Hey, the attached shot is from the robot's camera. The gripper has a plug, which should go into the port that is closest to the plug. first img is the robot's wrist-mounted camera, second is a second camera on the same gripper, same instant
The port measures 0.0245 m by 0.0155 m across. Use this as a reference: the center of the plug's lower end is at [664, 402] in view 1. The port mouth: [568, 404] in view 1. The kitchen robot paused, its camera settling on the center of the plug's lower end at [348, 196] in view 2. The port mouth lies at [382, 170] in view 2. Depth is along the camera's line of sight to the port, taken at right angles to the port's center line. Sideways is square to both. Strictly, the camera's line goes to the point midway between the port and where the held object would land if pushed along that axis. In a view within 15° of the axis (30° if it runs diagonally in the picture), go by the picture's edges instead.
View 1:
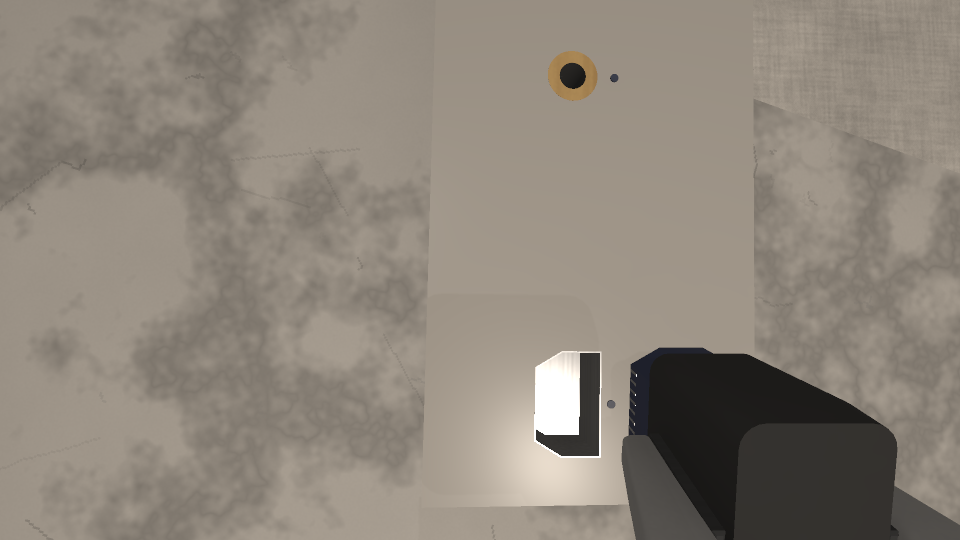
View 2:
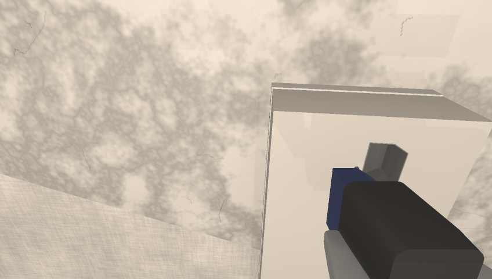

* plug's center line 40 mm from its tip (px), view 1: [788, 521]
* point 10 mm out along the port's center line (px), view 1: [580, 415]
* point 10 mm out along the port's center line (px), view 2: [392, 184]
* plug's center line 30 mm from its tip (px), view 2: [390, 255]
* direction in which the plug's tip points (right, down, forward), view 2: [0.00, -0.32, 0.95]
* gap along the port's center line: 14.2 mm
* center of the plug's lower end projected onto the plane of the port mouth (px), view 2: [339, 174]
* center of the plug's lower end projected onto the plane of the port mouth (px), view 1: [636, 388]

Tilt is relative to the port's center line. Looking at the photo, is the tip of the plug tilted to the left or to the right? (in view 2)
To the left.

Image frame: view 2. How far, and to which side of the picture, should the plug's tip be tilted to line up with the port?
8° to the right

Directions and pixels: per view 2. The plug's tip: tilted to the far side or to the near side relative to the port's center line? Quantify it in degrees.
far side, 4°

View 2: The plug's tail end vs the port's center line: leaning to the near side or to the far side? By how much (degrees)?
near side, 4°

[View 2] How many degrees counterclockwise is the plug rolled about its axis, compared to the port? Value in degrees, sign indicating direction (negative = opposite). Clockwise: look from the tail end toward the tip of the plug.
2

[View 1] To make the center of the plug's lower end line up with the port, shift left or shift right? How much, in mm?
left, 16.9 mm

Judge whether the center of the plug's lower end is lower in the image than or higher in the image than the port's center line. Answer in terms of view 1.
higher

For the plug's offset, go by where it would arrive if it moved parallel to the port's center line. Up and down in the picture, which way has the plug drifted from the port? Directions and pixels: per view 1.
Up

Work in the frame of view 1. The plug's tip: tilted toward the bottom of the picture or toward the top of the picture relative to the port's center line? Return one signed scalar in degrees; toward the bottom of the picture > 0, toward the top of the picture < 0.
-8
